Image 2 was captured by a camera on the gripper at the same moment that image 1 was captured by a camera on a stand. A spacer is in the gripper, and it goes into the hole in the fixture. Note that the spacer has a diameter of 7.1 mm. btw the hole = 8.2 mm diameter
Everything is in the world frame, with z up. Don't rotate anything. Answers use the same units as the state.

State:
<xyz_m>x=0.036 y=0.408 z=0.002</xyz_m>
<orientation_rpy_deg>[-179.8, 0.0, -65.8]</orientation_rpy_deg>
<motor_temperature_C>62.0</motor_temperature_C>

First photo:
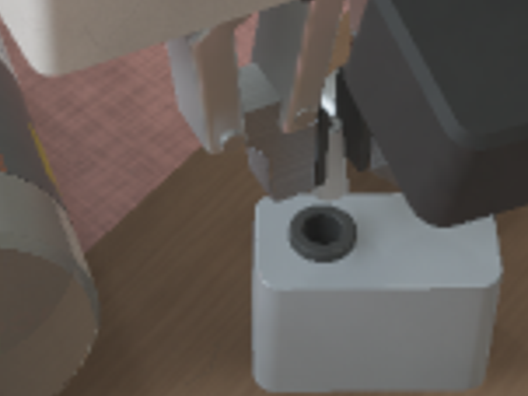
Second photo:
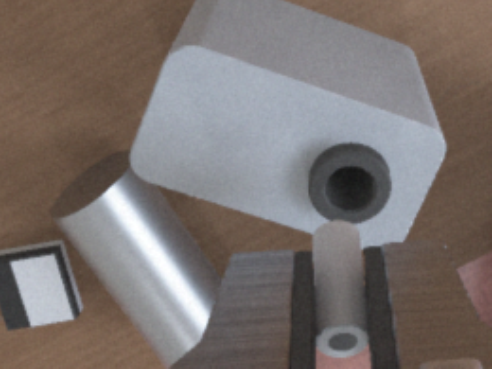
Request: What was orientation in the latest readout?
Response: [-179.8, 0.0, -65.8]
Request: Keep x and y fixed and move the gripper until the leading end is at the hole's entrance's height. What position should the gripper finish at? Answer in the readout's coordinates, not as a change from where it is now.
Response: x=0.036 y=0.408 z=-0.005
